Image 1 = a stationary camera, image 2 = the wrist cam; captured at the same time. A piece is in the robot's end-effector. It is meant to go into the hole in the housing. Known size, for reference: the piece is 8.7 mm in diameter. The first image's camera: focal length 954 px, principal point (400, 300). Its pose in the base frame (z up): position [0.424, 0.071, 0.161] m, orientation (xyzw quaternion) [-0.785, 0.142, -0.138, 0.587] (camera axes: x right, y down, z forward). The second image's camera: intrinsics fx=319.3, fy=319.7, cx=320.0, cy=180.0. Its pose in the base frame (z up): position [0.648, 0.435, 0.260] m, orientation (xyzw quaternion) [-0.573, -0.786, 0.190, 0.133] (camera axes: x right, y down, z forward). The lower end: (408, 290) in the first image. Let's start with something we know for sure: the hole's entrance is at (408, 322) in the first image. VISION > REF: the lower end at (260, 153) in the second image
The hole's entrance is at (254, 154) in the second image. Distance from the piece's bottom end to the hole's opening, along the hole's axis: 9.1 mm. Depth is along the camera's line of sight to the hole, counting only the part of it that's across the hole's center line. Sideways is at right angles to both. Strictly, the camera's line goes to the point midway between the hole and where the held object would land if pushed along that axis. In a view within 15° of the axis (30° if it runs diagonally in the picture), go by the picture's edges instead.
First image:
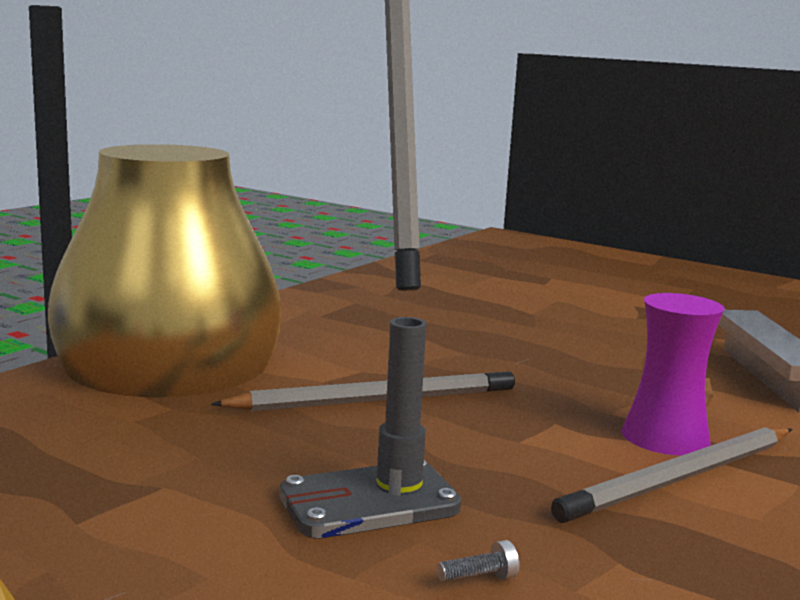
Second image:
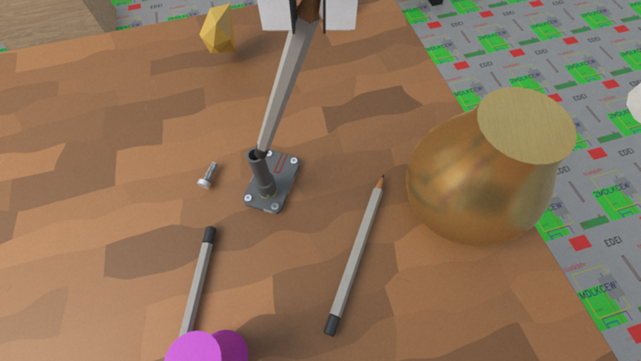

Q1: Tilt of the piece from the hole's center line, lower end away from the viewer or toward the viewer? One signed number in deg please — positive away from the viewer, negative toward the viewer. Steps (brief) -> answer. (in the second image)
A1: Lower end at (260, 153)
50 mm back along its center line: (272, 118)
If it were straight, that would be at (244, 104)
The difference has a component of 18.0 px toward the viewer
At about 1.47 px/mm, that's 18.0 / 1.47 = 12.2 mm
Its tail end leans asin(12.2 / 50) = 14° that way, so its lower end points away from the viewer
Final answer: 14
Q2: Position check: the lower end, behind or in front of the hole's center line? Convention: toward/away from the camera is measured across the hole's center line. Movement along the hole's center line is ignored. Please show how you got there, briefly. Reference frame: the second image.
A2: The second image: lower end at (260, 153), hole at (254, 154)
The first image: lower end at (408, 290), hole at (408, 322)
Let g be the gap along the axis, d the offset away from the second image's camera, and s the offset to the right in the second image
s ≈ 4.0 mm
In the second image it looks -0.6 mm out along the axis: 0.55 g + 0.83 d - 0.01 s = -0.6
In the first image it looks 11.0 mm out along the axis: 0.96 g - 0.26 d + 0.13 s = 11.0
Solving: g = 9.1 mm, d = -6.7 mm
Final answer: in front
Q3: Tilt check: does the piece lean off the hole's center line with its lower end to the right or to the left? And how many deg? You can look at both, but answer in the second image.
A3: 13 deg left
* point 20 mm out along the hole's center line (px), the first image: (411, 264)
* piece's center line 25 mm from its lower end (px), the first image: (405, 217)
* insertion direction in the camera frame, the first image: [-0.05, 0.96, 0.27]
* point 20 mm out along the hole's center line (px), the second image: (249, 138)
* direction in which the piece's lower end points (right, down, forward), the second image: [-0.29, 0.30, 0.91]
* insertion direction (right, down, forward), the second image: [0.01, 0.45, 0.89]
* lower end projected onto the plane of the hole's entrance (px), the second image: (263, 160)
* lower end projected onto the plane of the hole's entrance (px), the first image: (407, 315)
